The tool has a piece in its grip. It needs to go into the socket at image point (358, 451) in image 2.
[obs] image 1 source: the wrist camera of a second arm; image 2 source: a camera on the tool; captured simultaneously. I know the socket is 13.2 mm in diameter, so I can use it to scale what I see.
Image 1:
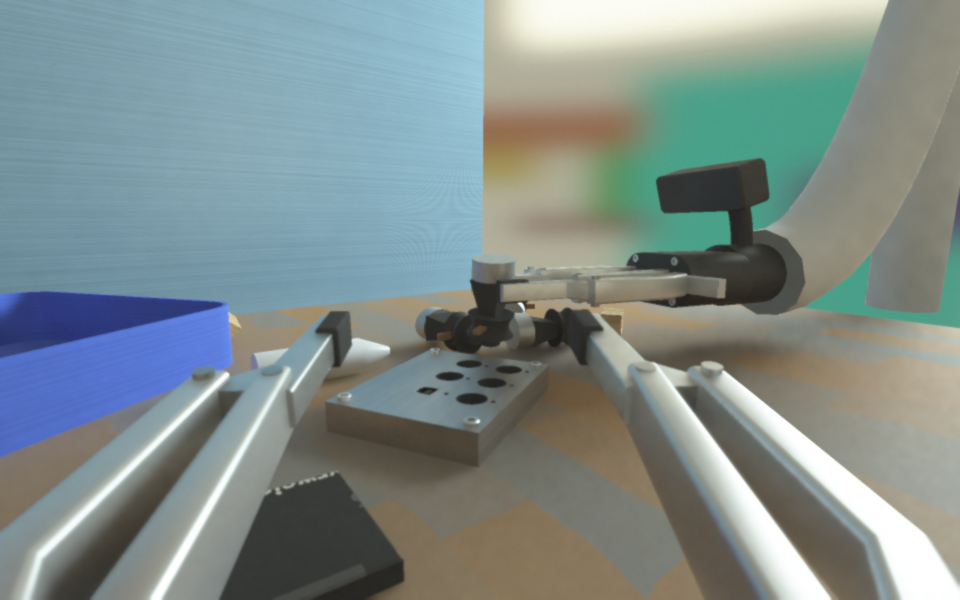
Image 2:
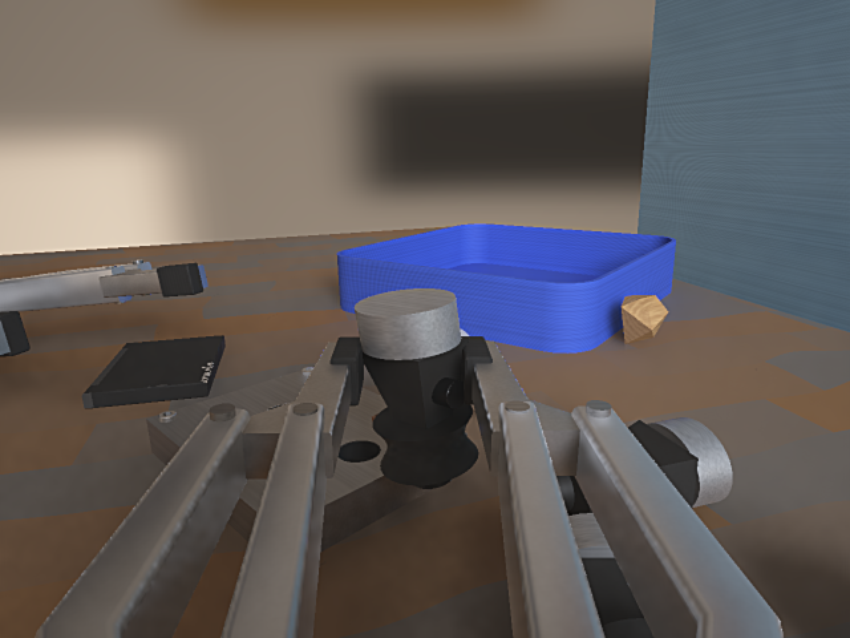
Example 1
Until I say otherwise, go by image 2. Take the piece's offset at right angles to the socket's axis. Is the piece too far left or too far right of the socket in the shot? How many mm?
Right, 21 mm
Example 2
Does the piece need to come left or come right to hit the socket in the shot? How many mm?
Left, 21 mm
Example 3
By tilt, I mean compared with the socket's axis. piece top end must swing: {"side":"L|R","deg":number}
{"side":"R","deg":7}
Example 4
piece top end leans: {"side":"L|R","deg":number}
{"side":"L","deg":7}
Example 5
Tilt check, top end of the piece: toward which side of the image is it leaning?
Left
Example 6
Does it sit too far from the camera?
No.
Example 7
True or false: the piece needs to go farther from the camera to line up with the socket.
True
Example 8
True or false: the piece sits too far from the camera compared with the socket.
False
